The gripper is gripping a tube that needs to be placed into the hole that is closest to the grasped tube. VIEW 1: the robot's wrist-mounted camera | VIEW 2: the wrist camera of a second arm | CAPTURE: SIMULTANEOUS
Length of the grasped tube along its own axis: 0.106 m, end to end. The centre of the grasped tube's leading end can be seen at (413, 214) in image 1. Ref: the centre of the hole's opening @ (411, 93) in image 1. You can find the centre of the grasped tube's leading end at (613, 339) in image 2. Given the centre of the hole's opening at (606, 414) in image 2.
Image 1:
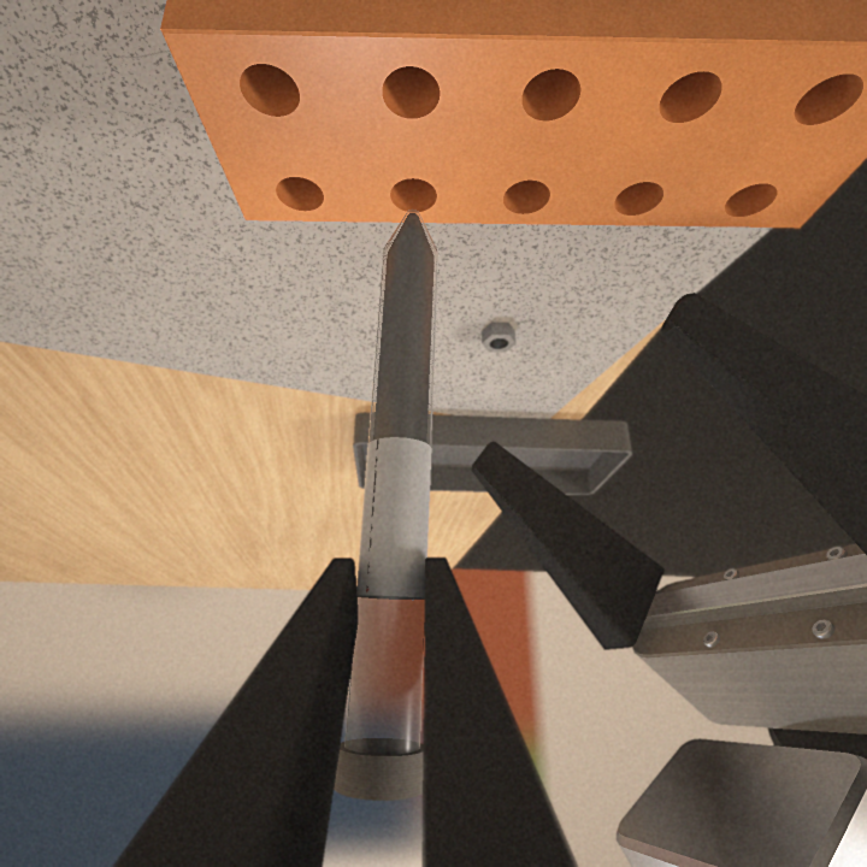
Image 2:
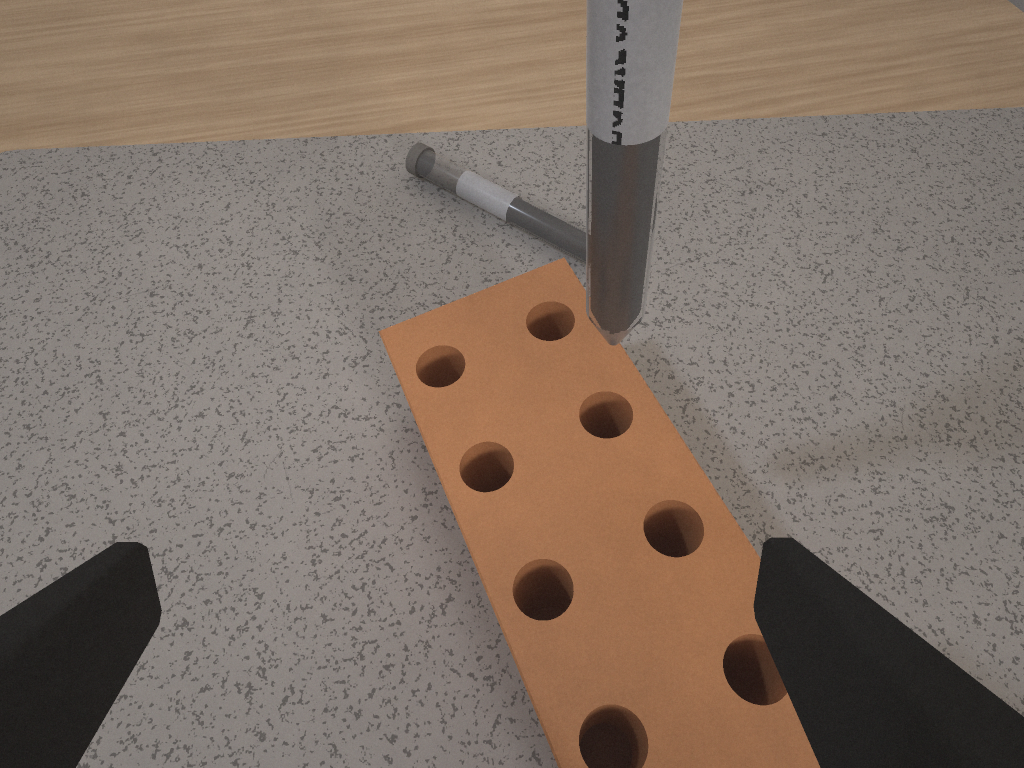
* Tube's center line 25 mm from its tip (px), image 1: (407, 316)
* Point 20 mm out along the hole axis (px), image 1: (409, 161)
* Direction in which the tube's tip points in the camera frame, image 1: [0.03, -0.94, 0.33]
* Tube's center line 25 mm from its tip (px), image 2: (618, 255)
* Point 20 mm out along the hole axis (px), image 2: (608, 372)
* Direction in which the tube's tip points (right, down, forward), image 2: [0.09, 0.54, 0.84]
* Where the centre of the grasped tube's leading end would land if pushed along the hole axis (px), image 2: (607, 417)
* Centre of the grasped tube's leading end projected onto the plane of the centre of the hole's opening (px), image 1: (415, 94)
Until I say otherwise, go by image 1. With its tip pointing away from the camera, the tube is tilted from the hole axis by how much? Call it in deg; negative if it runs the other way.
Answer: 0
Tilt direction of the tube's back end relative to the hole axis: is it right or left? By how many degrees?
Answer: Left, 2°
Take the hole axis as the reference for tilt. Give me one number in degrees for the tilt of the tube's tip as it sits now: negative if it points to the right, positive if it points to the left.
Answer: -2°
